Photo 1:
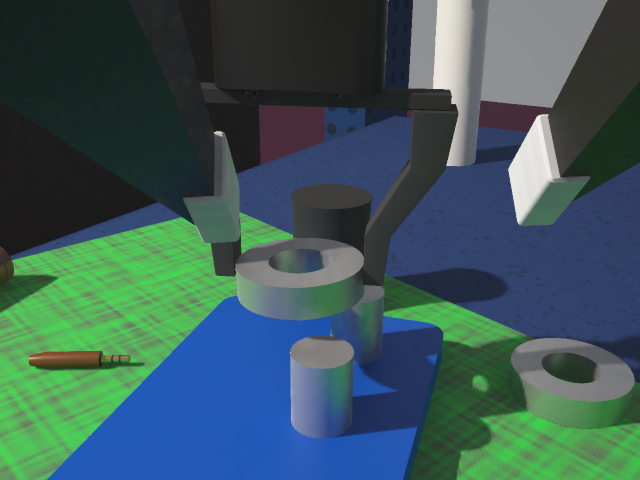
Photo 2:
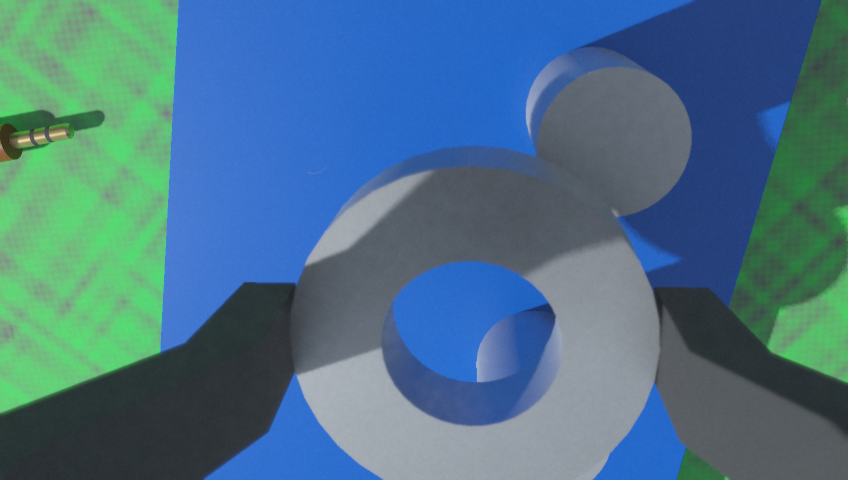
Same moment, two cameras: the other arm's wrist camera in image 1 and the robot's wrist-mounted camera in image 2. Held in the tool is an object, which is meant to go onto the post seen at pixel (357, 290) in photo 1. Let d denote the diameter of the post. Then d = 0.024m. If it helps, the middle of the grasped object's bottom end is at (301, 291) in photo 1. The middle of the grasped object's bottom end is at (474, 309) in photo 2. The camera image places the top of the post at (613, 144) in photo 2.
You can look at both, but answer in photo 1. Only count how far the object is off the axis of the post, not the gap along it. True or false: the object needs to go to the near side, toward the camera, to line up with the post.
False

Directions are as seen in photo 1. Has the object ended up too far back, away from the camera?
No

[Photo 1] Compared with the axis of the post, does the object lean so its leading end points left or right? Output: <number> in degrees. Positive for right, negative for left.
2

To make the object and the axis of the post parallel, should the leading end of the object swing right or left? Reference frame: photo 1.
left

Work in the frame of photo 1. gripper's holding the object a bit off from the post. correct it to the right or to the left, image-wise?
to the right

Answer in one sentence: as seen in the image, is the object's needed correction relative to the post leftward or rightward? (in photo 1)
Its needed correction is rightward.

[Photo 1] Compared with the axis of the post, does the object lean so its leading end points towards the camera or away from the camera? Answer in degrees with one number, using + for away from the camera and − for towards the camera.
-1

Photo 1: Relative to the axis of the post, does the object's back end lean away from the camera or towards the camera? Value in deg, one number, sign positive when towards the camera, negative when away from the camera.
-1

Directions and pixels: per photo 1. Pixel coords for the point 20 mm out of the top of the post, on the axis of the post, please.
(358, 249)

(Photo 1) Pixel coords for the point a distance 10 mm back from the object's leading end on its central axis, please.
(300, 268)

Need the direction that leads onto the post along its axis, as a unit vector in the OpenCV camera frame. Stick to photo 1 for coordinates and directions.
[-0.01, 0.93, 0.37]

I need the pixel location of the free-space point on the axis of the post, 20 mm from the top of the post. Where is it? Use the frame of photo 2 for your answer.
(637, 175)

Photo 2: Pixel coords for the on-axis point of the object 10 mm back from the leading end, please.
(471, 335)

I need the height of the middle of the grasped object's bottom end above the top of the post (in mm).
10

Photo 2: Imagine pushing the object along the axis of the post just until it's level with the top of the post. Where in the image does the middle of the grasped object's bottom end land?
(474, 285)

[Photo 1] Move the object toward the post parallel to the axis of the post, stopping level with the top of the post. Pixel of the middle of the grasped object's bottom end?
(301, 312)
